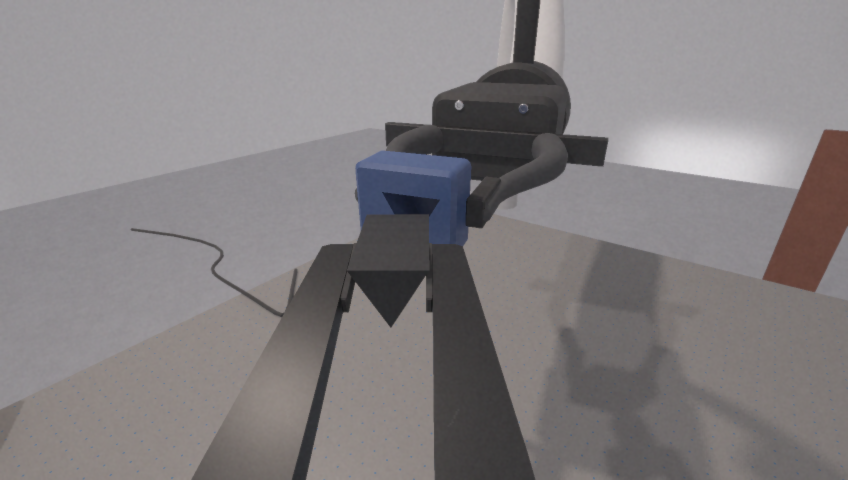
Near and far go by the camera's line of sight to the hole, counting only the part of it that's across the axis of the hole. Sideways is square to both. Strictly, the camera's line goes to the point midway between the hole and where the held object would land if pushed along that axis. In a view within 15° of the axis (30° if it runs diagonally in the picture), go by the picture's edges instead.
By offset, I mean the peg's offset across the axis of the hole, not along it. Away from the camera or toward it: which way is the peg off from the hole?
toward
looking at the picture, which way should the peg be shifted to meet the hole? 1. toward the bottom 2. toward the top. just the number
2
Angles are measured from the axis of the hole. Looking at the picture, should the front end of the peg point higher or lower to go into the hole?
lower
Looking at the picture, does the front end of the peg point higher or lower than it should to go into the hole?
higher
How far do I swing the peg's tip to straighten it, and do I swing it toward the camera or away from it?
15.3°, toward the camera
